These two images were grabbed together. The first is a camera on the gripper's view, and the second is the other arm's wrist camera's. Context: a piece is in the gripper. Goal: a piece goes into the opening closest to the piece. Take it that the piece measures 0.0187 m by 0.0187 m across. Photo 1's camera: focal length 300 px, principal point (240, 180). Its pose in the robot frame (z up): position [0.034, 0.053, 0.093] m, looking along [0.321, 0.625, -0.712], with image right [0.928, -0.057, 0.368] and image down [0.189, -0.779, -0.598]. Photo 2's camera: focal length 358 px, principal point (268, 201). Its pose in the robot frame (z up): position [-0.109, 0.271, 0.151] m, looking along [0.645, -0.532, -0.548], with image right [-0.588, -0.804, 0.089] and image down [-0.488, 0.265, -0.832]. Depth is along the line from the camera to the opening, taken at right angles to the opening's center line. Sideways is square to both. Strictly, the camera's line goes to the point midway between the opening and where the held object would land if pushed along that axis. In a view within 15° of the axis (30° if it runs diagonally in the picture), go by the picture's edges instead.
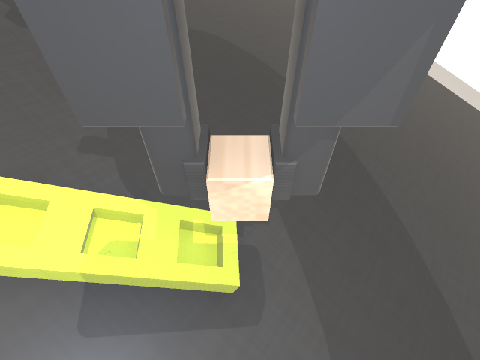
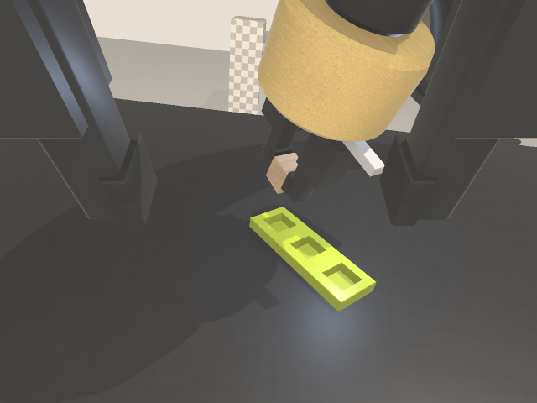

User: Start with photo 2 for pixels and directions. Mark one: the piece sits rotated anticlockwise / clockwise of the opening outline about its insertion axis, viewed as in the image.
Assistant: clockwise
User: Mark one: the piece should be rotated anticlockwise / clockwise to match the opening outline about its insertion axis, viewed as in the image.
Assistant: anticlockwise
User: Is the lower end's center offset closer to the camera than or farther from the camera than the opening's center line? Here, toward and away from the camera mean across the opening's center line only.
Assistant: farther
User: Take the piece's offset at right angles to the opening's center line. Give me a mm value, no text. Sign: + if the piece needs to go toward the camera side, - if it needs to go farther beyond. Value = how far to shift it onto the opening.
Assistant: 3
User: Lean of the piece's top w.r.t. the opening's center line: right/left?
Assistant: right
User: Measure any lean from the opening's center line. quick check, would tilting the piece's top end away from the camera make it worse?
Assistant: no
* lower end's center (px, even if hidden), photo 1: (239, 199)
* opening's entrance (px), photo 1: (201, 243)
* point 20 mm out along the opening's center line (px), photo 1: (215, 219)
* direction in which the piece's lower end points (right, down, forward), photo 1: [0.00, 0.64, 0.77]
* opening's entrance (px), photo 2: (279, 222)
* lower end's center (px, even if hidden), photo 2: (281, 182)
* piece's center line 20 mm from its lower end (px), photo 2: (290, 165)
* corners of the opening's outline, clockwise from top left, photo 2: (263, 219), (281, 212), (296, 225), (277, 232)
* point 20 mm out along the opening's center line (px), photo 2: (282, 201)
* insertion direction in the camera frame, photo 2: [-0.09, 0.83, 0.55]
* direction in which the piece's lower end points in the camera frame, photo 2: [-0.29, 0.59, 0.75]
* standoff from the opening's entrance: 35 mm
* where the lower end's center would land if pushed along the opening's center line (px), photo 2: (276, 219)
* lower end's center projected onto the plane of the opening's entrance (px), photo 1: (209, 244)
